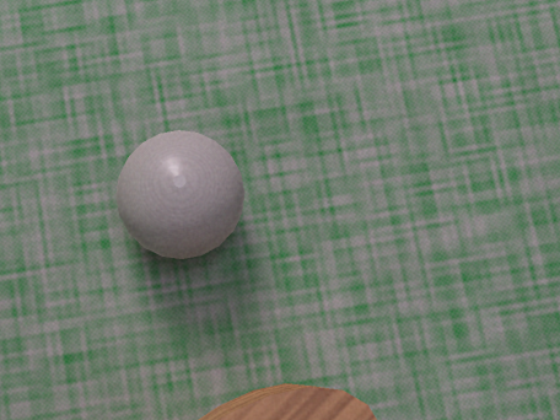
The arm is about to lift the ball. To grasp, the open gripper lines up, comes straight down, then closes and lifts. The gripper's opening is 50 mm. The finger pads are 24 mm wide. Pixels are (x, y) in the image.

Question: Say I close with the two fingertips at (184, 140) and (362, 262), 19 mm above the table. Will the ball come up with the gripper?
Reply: No.
